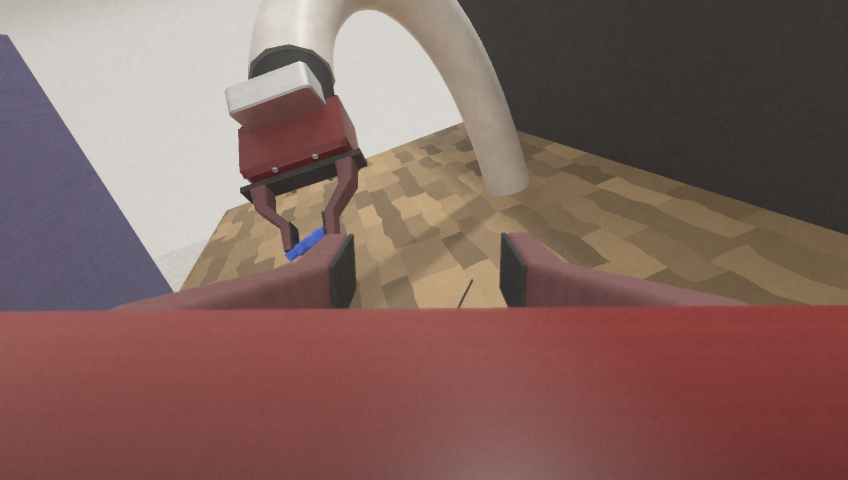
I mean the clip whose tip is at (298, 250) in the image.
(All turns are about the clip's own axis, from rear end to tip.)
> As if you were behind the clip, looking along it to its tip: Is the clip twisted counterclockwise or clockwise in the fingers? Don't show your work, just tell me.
Clockwise
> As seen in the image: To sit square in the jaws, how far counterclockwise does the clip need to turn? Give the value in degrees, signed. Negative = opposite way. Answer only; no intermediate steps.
-19
